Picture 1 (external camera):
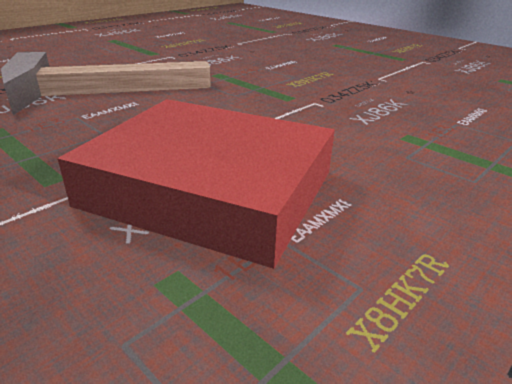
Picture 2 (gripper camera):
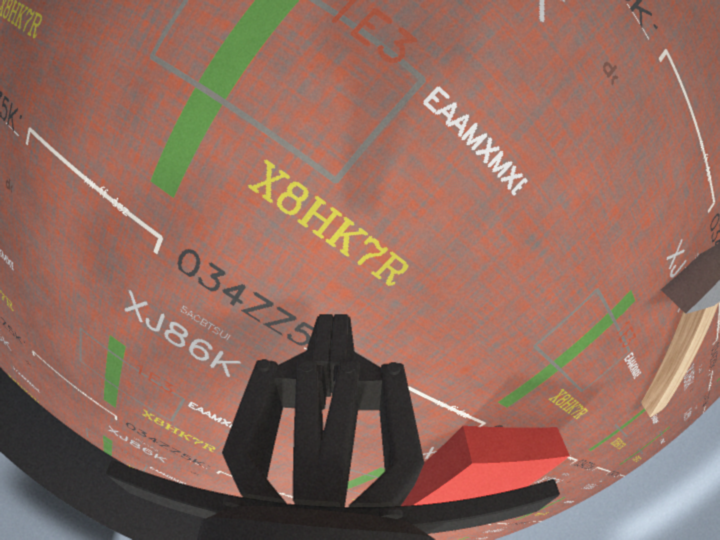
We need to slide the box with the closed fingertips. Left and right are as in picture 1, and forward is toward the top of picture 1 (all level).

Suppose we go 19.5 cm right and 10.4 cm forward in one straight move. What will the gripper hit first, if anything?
The box
